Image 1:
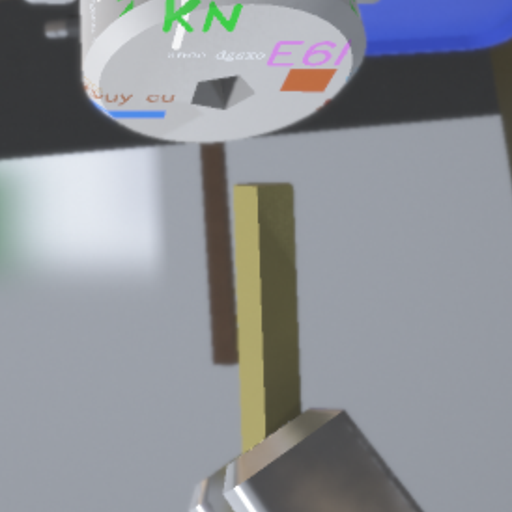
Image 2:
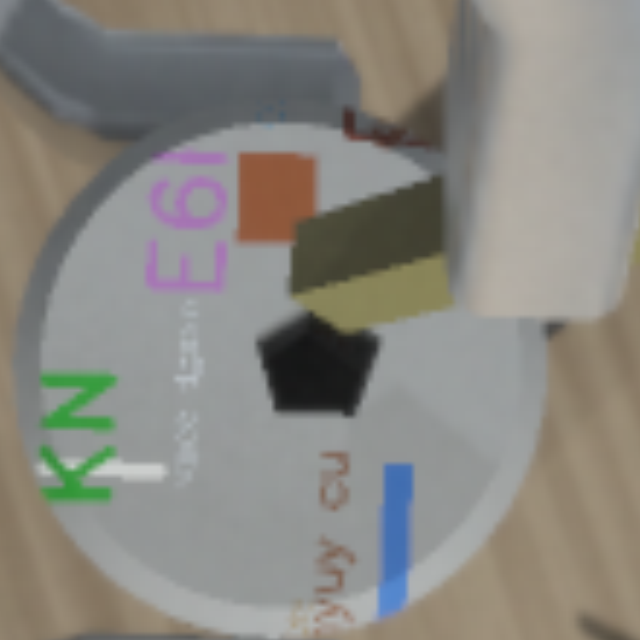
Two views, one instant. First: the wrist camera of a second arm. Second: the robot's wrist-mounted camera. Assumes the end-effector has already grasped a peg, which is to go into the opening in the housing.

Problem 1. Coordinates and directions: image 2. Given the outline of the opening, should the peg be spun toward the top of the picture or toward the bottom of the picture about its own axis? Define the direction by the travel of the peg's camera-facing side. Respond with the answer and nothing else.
Down
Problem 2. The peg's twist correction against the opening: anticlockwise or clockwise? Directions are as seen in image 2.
The twist correction is anticlockwise.
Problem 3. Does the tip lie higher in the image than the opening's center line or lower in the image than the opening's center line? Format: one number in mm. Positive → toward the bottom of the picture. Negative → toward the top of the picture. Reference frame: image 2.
-3.7
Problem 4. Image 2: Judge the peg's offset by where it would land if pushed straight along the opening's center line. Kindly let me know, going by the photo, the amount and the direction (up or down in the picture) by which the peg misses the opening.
Up, 3.7 mm
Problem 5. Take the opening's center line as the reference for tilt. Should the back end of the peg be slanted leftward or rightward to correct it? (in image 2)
It should be slanted leftward.
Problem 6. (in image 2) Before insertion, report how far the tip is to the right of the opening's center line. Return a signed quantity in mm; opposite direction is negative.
0.3
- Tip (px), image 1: (265, 183)
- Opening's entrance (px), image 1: (221, 93)
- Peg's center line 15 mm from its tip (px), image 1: (269, 310)
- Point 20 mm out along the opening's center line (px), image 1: (243, 241)
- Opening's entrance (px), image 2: (317, 358)
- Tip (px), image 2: (333, 269)
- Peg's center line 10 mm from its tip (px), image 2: (431, 242)
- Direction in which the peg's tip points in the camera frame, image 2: [-0.47, 0.00, 0.89]
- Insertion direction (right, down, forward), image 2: [0.02, -0.02, 1.00]
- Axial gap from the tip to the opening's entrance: 12.6 mm
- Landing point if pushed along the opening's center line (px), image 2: (323, 300)
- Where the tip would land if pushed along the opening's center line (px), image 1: (250, 94)
